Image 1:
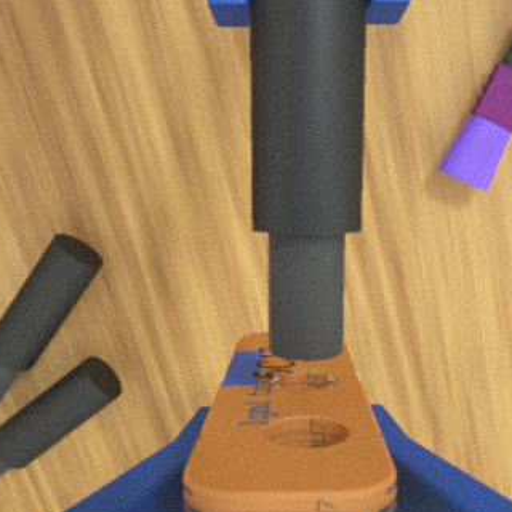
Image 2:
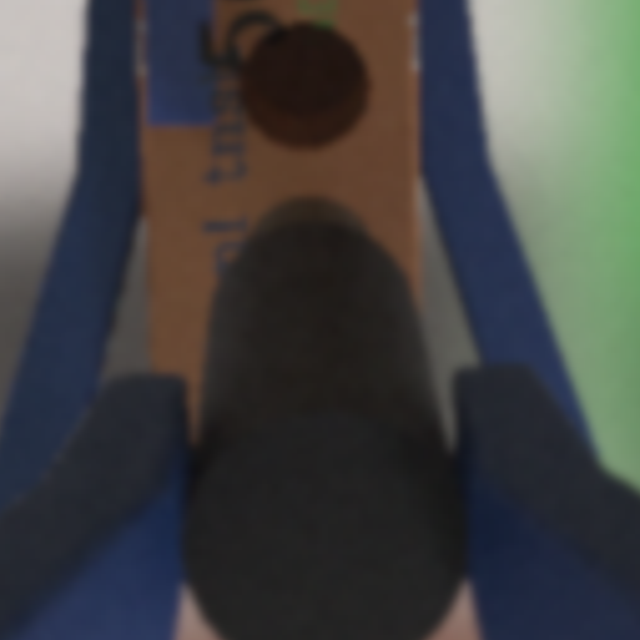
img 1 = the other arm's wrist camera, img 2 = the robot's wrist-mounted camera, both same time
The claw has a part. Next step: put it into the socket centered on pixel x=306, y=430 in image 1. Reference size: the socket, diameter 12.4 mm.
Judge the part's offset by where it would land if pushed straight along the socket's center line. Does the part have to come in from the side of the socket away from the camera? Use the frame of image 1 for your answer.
Yes
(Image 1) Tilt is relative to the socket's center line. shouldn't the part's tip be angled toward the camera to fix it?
yes
